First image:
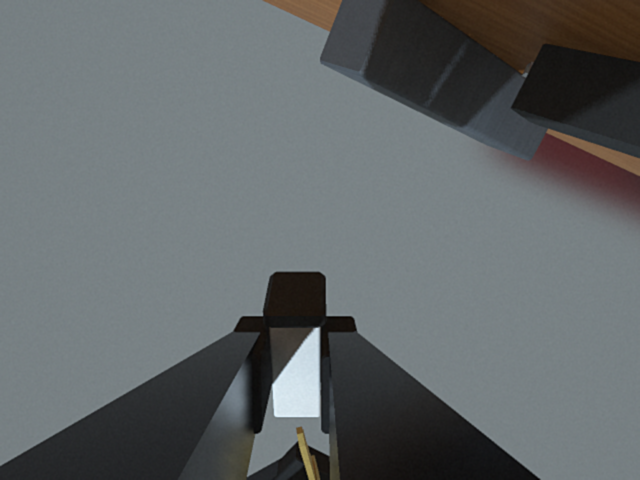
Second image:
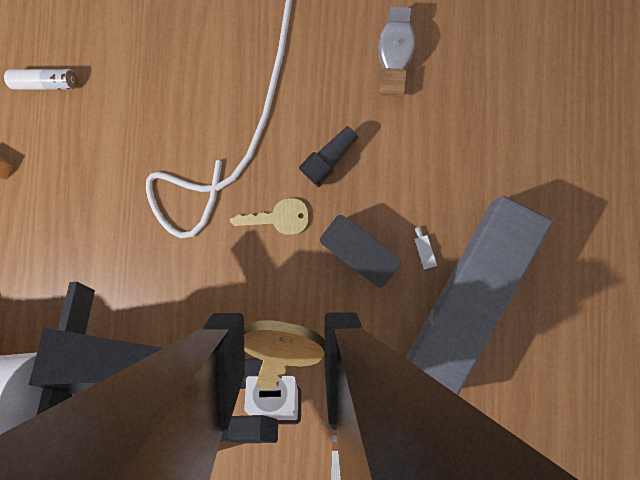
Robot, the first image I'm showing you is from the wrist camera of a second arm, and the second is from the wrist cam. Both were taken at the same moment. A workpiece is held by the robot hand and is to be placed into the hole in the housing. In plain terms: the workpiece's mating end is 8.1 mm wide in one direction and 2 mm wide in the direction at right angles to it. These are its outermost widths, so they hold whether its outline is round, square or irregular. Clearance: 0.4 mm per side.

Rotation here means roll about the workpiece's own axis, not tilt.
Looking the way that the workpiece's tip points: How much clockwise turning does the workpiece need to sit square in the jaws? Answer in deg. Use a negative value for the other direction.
-9
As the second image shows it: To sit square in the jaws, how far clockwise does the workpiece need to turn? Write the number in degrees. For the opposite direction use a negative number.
-9
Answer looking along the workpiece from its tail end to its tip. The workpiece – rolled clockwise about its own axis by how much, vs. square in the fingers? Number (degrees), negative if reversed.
9
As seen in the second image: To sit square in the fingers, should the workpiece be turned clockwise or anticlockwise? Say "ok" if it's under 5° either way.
anticlockwise
